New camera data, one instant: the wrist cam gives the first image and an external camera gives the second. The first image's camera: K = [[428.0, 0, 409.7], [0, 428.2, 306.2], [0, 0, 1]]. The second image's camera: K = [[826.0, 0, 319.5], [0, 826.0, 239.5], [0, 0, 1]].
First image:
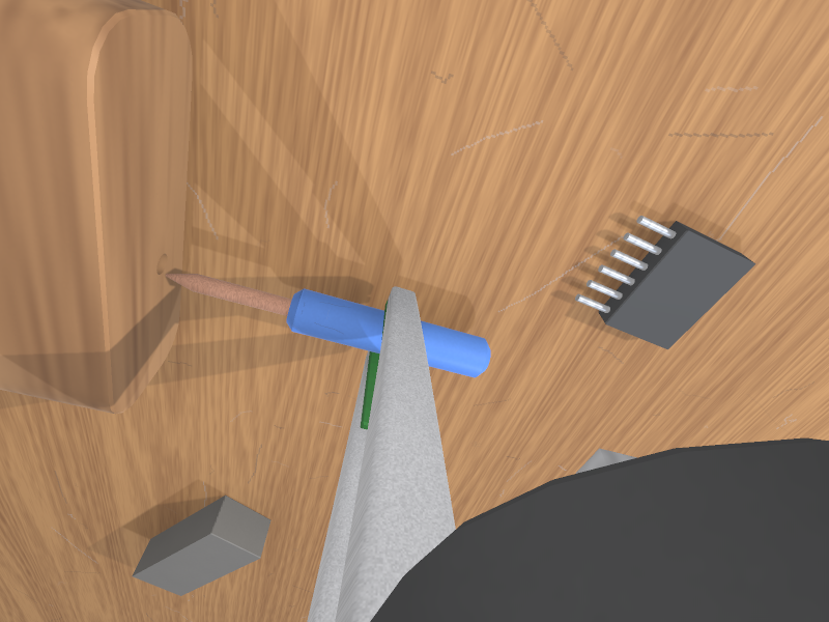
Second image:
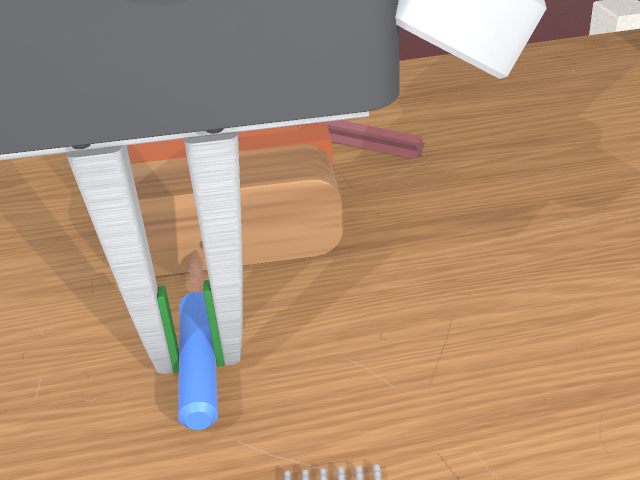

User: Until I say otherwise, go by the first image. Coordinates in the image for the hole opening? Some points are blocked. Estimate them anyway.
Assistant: x=162, y=264

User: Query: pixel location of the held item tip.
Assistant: x=166, y=274

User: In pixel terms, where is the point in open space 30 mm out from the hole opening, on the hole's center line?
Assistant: x=286, y=298

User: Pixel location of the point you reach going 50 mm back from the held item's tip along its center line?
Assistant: x=360, y=326

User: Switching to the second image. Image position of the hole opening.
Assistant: x=206, y=244

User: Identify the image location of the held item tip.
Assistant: x=195, y=250

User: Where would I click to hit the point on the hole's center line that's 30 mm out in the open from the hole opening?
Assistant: x=207, y=292

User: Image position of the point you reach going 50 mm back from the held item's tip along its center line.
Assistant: x=197, y=337

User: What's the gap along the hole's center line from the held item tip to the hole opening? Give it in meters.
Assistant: 0.0002 m

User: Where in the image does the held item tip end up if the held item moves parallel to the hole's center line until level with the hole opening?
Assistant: x=195, y=250

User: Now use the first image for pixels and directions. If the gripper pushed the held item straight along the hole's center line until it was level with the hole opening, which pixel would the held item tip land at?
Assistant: x=165, y=274

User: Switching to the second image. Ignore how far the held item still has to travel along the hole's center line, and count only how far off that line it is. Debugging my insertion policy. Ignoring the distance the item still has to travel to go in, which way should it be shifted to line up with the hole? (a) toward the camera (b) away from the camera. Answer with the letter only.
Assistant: a

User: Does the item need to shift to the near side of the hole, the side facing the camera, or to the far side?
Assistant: near

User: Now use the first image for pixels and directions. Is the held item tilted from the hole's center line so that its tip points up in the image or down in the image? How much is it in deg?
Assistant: 0 degrees

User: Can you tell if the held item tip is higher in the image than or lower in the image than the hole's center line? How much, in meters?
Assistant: lower, 0.0023 m

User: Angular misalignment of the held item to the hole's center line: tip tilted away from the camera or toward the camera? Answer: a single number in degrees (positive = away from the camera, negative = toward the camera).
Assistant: -1

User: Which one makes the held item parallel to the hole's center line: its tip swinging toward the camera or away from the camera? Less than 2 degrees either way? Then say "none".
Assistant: none
